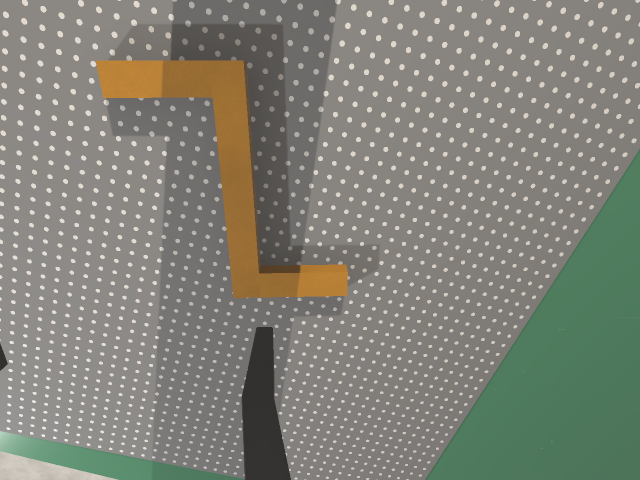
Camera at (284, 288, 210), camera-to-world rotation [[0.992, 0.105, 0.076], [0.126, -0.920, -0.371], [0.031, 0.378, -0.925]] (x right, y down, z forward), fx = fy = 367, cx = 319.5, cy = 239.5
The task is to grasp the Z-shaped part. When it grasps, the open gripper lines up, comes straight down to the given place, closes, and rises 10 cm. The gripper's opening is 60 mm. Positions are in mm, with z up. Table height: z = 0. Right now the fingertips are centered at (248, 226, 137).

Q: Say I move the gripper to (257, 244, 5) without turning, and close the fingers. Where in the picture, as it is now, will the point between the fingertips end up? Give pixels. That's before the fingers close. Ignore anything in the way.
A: (251, 167)

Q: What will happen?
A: It's held firmly, and lifts cleanly.
